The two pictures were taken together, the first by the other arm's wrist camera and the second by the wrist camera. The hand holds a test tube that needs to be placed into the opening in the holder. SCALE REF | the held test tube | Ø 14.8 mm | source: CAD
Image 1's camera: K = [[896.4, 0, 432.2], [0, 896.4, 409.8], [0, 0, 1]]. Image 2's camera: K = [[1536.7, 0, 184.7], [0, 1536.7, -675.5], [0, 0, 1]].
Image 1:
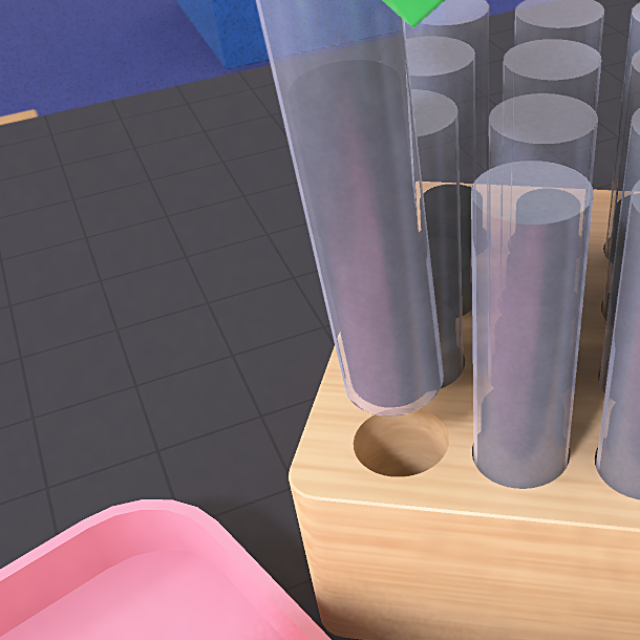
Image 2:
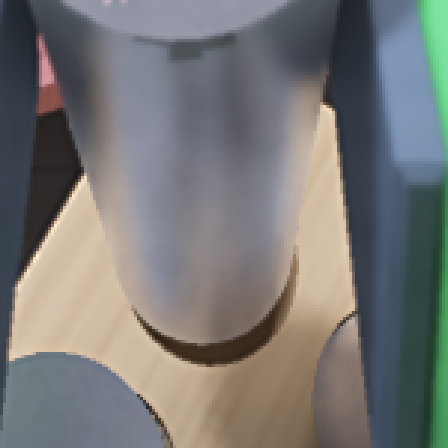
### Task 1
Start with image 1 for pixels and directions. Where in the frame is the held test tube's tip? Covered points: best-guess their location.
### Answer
(394, 383)
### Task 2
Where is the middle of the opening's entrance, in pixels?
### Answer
(401, 440)
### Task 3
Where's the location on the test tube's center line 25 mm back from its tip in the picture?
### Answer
(371, 247)
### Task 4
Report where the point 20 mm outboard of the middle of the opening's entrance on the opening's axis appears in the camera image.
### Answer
(392, 345)
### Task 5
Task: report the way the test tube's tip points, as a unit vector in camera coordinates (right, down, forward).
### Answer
[0.09, 0.68, 0.73]
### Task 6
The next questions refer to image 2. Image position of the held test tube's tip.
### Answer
(202, 238)
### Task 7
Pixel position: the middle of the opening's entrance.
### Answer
(211, 261)
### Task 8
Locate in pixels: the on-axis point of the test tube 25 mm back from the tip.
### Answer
(198, 170)
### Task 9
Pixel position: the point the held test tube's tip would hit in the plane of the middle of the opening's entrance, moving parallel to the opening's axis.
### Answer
(201, 255)
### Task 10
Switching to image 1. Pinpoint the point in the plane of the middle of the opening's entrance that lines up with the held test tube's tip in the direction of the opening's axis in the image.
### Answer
(400, 445)
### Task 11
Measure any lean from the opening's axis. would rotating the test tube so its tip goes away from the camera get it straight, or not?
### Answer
no
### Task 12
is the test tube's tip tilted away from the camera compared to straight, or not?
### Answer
yes
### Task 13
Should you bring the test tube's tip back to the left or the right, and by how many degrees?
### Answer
The left, 3.1°
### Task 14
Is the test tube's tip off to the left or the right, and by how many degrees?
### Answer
The right, 3.1°
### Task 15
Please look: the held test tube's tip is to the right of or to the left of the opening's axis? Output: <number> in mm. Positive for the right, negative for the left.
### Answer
-0.2
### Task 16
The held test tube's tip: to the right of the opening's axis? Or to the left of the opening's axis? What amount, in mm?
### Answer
left, 0.2 mm
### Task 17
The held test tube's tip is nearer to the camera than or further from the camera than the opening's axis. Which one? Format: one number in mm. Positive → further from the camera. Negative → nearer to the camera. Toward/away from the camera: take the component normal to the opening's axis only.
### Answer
-1.0
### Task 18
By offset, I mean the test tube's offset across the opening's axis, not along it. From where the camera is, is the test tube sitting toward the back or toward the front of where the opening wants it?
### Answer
front
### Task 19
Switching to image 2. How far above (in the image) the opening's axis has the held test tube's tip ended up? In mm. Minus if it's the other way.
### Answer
0.5
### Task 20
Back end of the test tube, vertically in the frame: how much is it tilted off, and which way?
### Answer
3.6°, up
